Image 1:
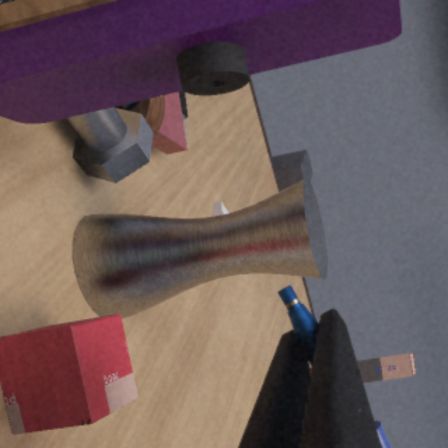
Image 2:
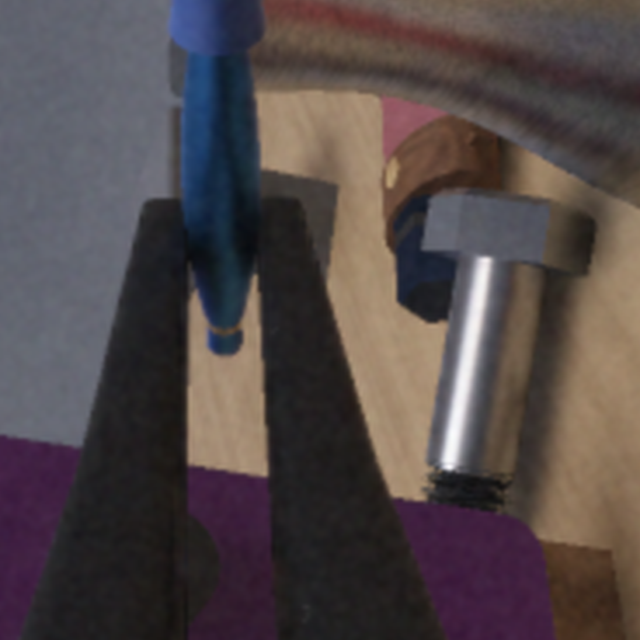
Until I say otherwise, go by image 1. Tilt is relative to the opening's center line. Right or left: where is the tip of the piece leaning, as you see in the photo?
left

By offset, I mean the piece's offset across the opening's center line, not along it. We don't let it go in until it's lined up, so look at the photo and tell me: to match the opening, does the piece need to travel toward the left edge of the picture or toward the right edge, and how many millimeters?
Toward the left edge, 7.2 mm

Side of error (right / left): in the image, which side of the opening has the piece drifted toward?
Right

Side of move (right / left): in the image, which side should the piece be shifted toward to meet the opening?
Left

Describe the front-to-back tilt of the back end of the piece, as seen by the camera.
Leaning away from the camera

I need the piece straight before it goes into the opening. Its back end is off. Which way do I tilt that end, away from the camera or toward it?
Toward the camera.

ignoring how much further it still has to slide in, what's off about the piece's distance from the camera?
it's too close

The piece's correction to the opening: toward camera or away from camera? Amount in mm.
Away from camera, 0.8 mm.

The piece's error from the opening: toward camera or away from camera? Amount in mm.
Toward camera, 0.8 mm.
